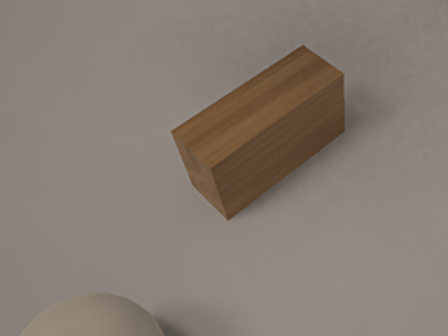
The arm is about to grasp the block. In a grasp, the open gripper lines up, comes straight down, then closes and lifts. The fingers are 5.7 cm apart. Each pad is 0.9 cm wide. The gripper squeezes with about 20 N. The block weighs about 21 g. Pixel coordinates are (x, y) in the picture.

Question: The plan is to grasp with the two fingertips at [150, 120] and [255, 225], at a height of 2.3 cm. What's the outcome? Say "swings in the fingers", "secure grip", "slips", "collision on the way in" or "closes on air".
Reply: secure grip
